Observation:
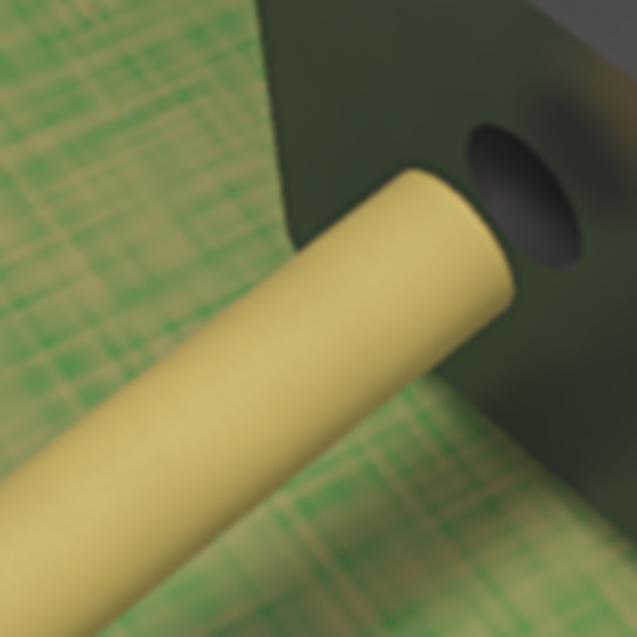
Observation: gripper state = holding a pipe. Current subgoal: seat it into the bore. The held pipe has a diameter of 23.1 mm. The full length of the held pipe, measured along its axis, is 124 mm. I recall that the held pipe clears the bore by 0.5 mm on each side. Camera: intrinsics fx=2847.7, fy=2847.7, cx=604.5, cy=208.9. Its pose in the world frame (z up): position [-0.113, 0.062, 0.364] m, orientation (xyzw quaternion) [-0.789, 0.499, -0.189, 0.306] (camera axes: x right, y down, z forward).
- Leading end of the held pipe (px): (454, 241)
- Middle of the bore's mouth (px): (523, 197)
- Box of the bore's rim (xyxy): [466, 123, 582, 270]
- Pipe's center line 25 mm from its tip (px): (317, 347)
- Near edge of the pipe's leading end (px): (481, 222)
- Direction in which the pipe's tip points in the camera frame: [0.71, -0.57, 0.42]
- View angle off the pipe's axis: 67.7°
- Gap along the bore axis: 12.1 mm
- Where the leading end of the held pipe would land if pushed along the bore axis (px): (519, 195)
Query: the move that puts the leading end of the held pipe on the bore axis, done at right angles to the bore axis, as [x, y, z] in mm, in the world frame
[-0.3, -0.8, 0.3]
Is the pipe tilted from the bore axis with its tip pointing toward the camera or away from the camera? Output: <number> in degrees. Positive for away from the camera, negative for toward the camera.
-2.1
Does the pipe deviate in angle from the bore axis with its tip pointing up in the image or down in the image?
Up
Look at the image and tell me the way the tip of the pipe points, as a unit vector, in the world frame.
[0.94, -0.33, 0.06]
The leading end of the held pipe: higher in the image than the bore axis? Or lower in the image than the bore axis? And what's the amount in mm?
0.6 mm higher
